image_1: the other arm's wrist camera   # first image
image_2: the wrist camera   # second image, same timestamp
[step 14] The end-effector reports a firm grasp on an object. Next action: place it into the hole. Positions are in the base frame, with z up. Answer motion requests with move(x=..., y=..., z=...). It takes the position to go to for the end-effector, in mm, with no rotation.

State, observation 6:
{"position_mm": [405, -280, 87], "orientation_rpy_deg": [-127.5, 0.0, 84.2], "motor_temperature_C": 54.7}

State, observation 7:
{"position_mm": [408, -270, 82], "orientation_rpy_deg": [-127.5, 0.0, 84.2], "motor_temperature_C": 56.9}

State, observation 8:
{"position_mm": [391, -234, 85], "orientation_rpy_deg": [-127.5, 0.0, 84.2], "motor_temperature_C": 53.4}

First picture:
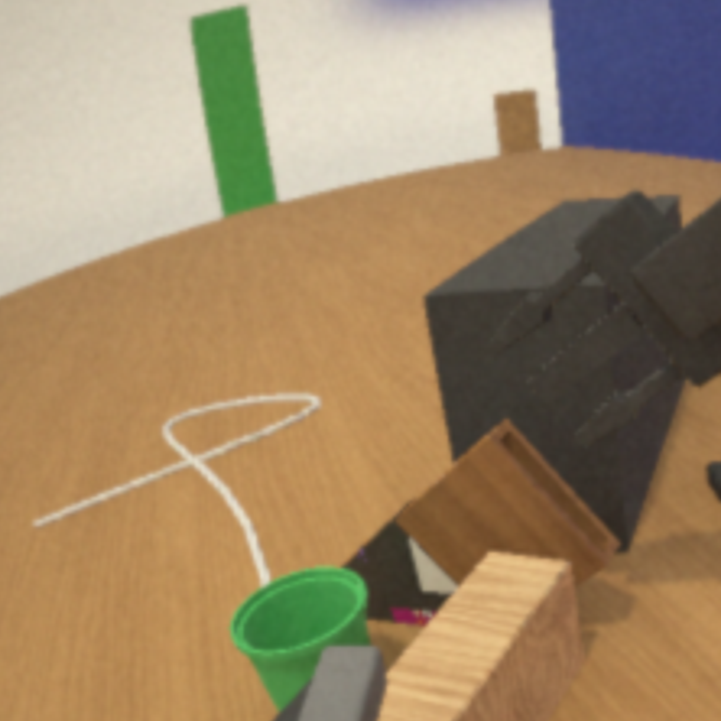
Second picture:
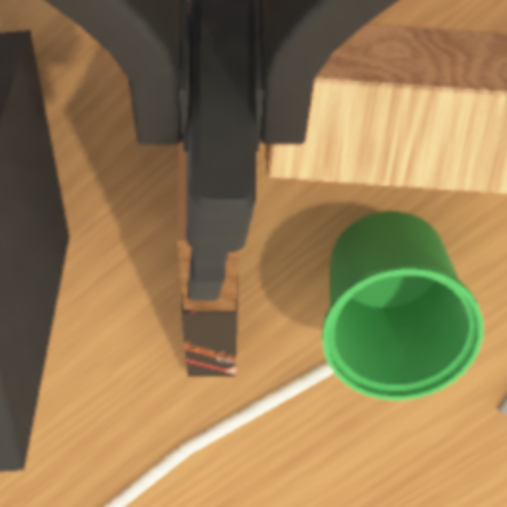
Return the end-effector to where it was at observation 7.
move(x=408, y=-270, z=82)
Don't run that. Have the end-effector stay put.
move(x=391, y=-234, z=85)
